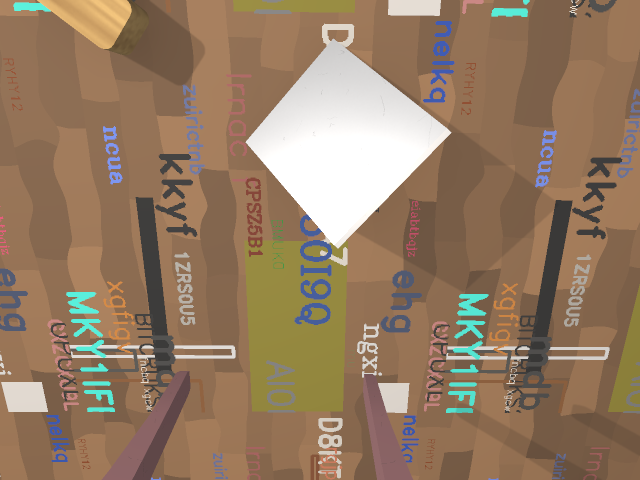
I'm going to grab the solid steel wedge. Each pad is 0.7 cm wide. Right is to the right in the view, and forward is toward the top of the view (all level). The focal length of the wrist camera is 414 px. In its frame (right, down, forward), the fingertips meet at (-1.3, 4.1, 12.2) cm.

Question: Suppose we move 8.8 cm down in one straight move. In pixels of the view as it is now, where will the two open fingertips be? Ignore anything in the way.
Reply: (241, 271) and (344, 273)

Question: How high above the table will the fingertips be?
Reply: -1.2 cm

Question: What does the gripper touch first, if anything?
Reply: The table
